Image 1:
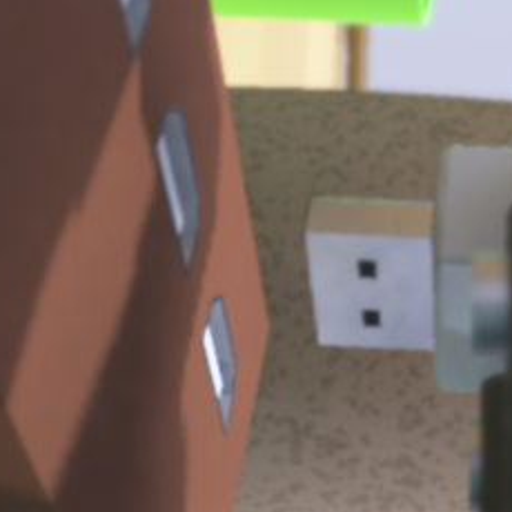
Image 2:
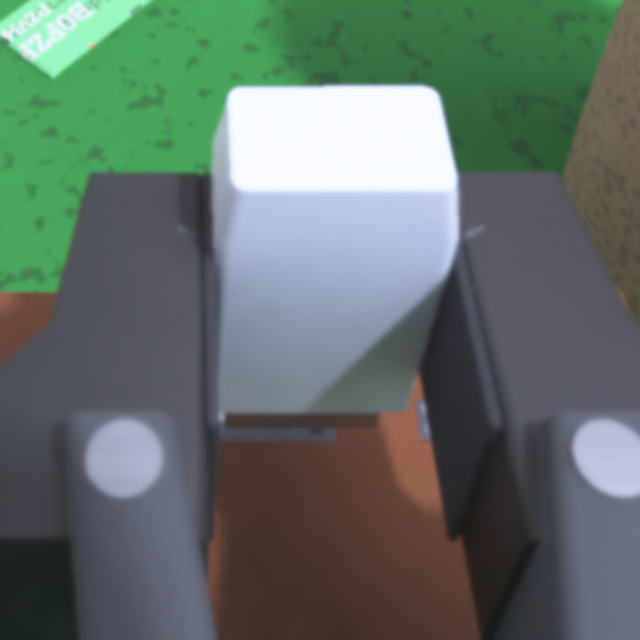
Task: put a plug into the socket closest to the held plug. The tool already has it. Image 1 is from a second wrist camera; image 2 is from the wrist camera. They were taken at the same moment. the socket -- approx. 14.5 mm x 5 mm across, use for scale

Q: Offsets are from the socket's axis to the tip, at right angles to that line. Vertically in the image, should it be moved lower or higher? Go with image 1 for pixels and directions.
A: Higher
